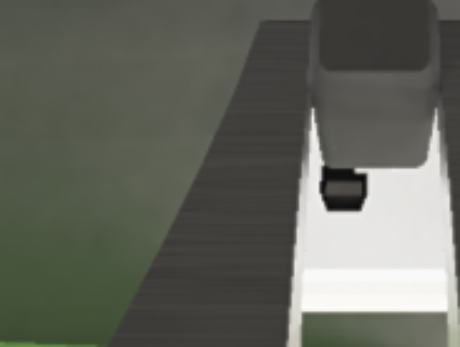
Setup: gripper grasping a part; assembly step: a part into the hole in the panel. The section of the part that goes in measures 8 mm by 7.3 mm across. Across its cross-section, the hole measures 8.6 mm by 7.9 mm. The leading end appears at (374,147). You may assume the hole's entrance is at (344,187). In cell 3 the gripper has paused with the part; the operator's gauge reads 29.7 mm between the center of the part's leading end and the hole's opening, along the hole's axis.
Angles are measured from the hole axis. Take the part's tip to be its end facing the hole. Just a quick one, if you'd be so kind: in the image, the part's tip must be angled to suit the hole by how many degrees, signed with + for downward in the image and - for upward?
-1.7°
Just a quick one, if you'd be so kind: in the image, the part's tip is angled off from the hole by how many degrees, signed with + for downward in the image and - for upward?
+1.7°
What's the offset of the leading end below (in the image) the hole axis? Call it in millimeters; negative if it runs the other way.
-0.2
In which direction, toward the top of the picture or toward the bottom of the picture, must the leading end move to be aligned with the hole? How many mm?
down, 0.2 mm
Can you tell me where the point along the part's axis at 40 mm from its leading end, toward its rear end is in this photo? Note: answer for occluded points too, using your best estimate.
(374,56)
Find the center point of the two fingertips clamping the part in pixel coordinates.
(374,37)
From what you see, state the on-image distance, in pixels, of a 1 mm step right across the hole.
5.7
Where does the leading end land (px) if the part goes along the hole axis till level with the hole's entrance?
(372,186)
